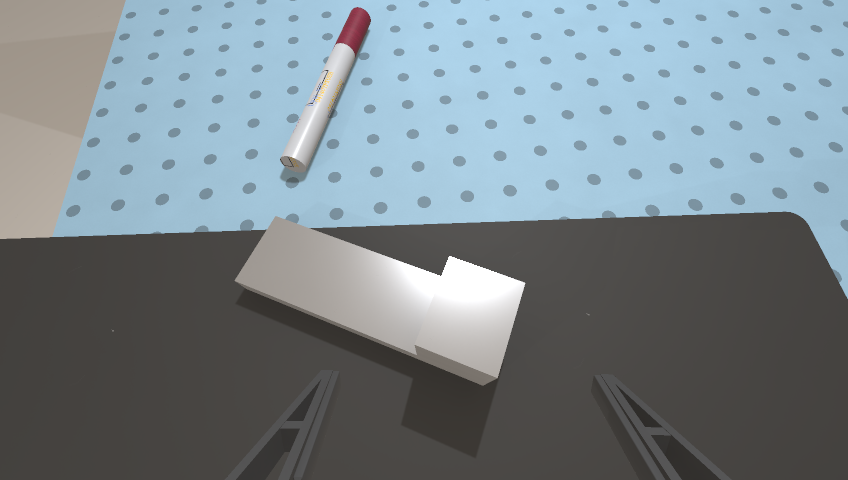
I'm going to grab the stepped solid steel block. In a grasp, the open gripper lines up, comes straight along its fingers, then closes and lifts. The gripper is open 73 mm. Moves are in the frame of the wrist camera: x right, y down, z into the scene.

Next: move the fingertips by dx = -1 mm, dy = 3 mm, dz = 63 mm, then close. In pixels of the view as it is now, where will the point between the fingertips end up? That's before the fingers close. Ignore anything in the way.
[447, 334]

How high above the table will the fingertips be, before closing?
18 mm

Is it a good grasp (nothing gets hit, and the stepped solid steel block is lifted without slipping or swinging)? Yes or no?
No
